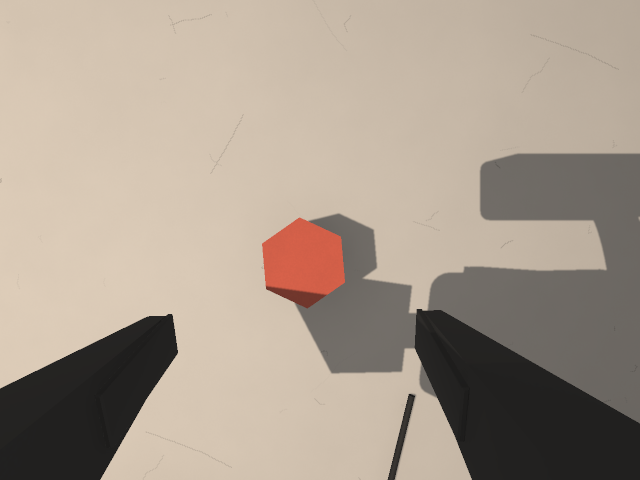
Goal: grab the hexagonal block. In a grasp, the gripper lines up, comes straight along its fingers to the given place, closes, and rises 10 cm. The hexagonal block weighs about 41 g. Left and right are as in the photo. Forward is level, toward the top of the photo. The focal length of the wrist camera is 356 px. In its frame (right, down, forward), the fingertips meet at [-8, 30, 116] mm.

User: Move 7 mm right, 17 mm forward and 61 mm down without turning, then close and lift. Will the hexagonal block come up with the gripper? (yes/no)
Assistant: yes

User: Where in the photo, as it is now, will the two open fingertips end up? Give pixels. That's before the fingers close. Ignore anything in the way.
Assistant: [240, 267] and [397, 263]

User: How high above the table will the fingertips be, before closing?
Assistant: 24 mm
